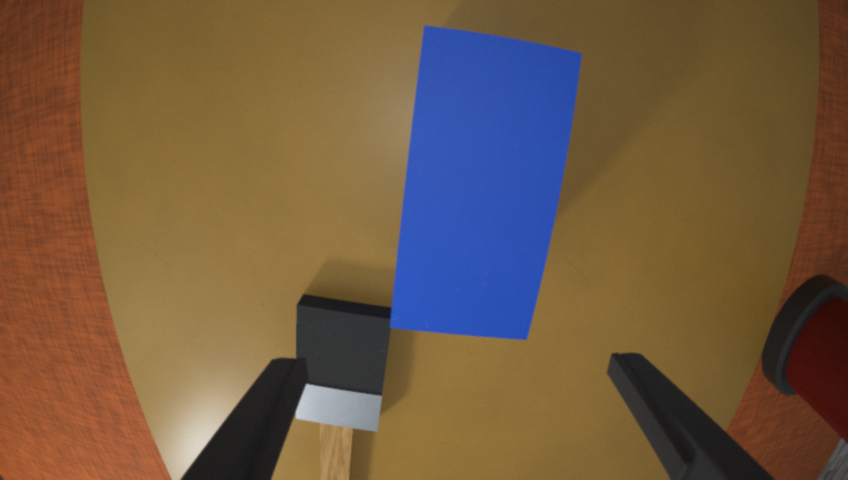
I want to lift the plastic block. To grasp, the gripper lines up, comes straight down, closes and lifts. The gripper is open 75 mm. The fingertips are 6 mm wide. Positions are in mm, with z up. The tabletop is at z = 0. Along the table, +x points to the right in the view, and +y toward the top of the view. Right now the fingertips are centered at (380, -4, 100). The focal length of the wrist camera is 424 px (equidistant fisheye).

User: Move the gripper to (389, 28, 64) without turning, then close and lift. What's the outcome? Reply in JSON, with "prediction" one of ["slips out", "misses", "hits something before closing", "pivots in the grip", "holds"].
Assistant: {"prediction": "misses"}
